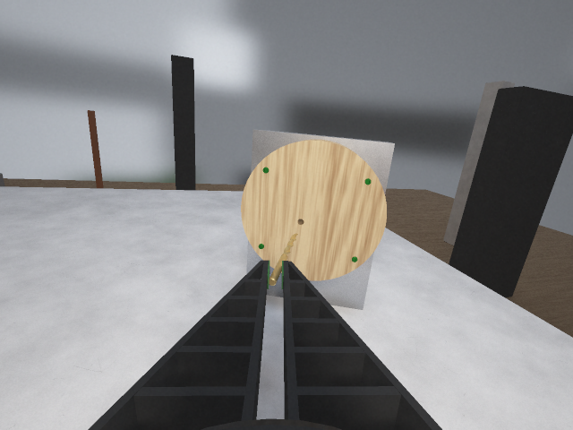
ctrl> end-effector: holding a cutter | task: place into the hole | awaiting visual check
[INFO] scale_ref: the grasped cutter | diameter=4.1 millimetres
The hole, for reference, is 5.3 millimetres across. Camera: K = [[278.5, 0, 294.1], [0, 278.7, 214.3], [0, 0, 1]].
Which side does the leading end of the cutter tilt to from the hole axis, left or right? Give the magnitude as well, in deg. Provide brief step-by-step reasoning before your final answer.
Leading end at (295, 234)
50 mm back along its center line: (279, 267)
If it were straight, that would be at (283, 267)
The difference has a component of 4.3 px left
At about 1.85 px/mm, that's 4.3 / 1.85 = 2.3 mm
Its tail end leans asin(2.3 / 50) = 3° that way, so its leading end points right
=> right, 3°
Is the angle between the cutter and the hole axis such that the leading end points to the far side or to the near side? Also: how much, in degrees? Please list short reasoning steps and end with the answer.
Leading end at (295, 234)
50 mm back along its center line: (279, 267)
If it were straight, that would be at (283, 267)
The difference has a component of 2.1 px to the far side
At about 1.65 px/mm, that's 2.1 / 1.65 = 1.3 mm
Its tail end leans asin(1.3 / 50) = 1° that way, so its leading end points to the near side
=> near side, 1°
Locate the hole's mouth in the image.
(300, 221)
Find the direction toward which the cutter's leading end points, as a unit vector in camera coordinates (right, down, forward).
[0.18, -0.29, 0.94]
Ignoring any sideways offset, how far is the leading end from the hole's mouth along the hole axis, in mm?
Hard to tell at this size: probably 22 to 46 mm. A closer look would settle it.
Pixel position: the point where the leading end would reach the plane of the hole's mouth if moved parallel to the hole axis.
(300, 220)
